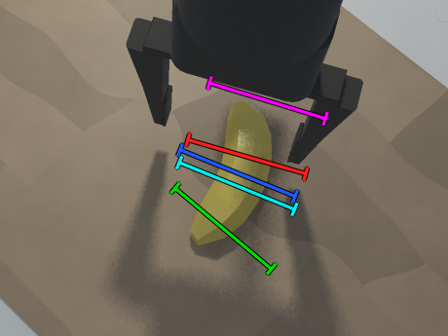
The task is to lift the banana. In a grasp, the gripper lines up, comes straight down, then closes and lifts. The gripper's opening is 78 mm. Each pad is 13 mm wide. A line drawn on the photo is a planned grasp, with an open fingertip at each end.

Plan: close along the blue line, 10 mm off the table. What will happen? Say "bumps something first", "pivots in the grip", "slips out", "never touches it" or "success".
success
